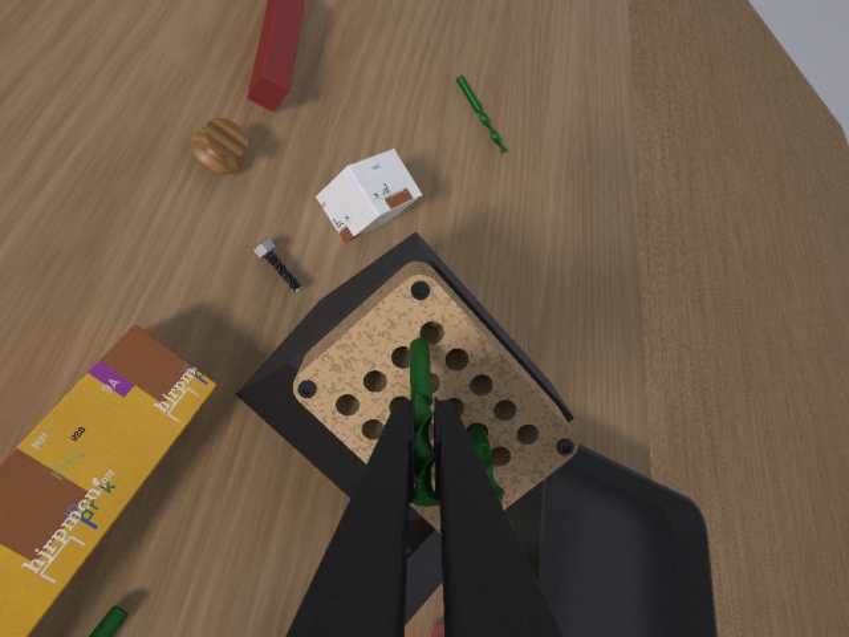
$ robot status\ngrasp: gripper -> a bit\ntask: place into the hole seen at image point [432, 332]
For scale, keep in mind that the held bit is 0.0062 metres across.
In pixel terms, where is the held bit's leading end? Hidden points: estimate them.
(419, 345)
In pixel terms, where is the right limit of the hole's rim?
(444, 331)
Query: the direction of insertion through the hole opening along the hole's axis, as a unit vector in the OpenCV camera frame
[-0.05, -0.29, 0.95]
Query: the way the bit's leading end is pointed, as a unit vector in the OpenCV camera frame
[-0.03, -0.48, 0.87]
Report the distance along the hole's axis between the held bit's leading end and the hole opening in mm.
3.6 mm
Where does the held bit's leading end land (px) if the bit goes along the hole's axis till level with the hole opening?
(418, 341)
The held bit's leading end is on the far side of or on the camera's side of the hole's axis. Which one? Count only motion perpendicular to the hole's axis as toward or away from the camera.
Far side
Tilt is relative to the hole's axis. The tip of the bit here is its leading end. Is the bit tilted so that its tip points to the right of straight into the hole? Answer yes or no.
yes
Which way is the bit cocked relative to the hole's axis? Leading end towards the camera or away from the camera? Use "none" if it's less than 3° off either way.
Towards
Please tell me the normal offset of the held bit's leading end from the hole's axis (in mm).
5.2 mm
